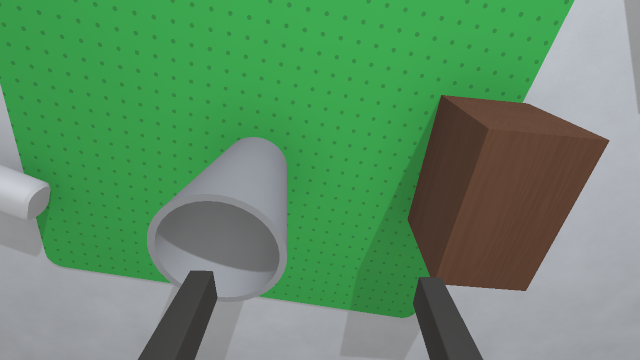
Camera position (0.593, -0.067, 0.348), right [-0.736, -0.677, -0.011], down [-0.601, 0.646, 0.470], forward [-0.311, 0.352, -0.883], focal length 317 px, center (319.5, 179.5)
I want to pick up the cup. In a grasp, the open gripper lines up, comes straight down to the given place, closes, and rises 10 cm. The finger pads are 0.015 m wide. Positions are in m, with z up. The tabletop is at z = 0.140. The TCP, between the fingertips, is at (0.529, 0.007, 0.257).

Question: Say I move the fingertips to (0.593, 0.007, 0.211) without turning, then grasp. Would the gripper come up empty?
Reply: Yes.

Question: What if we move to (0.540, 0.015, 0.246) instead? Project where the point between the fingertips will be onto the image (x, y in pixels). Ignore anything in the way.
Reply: (284, 265)

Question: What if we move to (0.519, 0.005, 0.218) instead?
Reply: (333, 238)

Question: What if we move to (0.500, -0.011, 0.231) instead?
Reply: (385, 257)
